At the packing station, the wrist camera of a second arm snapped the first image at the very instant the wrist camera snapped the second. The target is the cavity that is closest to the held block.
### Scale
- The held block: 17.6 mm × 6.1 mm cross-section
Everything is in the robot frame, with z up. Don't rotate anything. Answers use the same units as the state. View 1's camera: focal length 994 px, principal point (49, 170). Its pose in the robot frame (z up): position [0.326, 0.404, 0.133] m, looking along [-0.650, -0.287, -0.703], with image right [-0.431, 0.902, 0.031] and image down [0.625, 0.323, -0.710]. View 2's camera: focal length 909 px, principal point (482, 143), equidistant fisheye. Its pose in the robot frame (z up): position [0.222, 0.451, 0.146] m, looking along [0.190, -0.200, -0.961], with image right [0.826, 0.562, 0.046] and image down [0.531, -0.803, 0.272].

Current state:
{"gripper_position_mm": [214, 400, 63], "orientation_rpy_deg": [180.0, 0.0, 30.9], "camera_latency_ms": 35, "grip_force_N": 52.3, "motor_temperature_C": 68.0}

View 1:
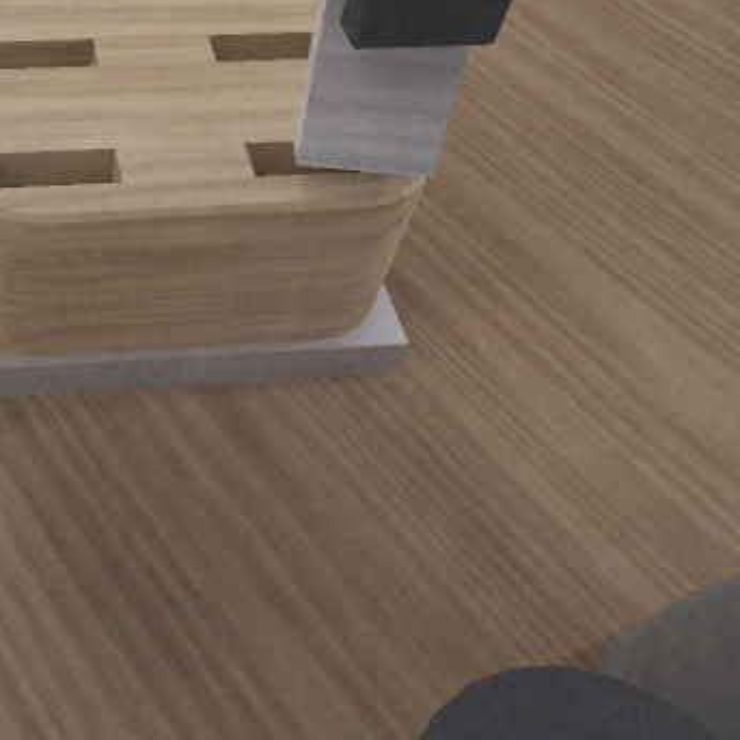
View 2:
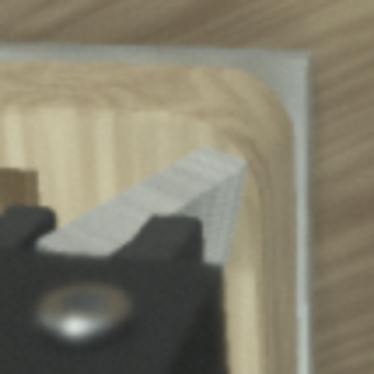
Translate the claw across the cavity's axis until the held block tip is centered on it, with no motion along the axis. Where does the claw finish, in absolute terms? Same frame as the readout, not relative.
[213, 394, 63]

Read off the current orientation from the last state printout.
[180.0, 0.0, 30.9]
